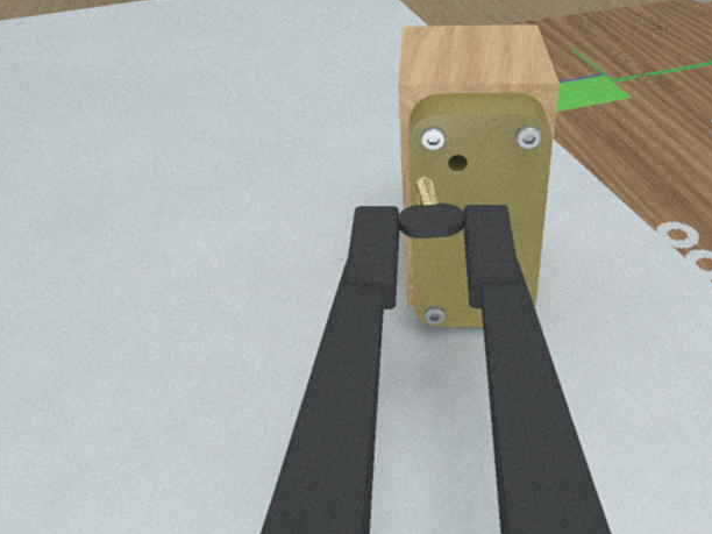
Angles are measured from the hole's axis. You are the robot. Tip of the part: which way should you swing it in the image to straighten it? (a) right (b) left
a
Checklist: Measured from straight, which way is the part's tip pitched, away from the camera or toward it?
The tip is pitched 7° away from the camera.
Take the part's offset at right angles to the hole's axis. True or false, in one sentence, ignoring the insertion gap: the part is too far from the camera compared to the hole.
True, it is too far from the camera.
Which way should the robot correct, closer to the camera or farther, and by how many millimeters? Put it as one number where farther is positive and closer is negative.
-3 mm
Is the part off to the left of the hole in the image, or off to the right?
It's off to the left.
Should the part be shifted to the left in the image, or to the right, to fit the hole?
It should be shifted to the right.
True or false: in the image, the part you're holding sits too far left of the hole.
True
